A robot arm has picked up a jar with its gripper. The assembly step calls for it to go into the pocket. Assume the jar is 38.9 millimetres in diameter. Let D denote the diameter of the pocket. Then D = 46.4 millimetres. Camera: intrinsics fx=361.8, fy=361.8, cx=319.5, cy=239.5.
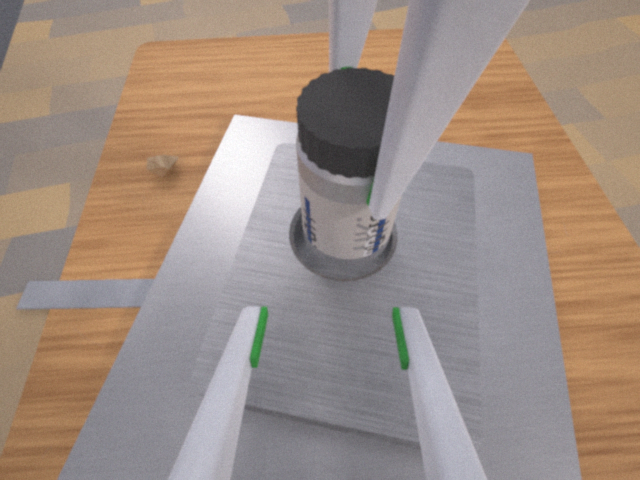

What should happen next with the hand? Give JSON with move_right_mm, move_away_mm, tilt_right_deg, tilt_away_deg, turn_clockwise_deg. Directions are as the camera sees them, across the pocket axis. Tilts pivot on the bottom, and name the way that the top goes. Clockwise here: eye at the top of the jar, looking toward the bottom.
{"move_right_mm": -1.3, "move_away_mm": 1.1, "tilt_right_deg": 0, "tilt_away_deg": 0, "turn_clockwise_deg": 0}
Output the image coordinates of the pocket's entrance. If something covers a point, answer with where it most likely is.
(343, 232)
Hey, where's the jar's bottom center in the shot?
(346, 230)
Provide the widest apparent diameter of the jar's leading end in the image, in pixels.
77 px
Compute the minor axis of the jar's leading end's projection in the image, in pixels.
63 px
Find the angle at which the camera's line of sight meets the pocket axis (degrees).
33°
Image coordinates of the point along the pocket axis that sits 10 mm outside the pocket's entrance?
(344, 219)
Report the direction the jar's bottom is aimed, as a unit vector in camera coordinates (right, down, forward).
[0.01, 0.53, 0.85]
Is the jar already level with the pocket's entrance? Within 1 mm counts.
No
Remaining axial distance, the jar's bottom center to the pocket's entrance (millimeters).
3.2 mm
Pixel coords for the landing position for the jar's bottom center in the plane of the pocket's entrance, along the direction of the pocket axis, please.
(345, 234)
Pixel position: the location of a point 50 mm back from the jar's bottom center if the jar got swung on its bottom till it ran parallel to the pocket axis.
(354, 149)
